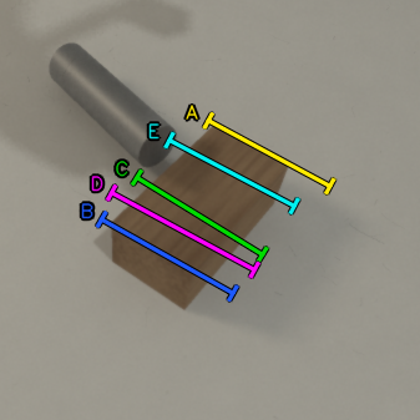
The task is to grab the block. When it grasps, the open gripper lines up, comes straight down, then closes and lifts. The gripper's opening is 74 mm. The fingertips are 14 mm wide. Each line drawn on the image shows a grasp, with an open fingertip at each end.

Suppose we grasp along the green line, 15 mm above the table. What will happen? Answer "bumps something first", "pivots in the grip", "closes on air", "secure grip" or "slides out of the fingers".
secure grip
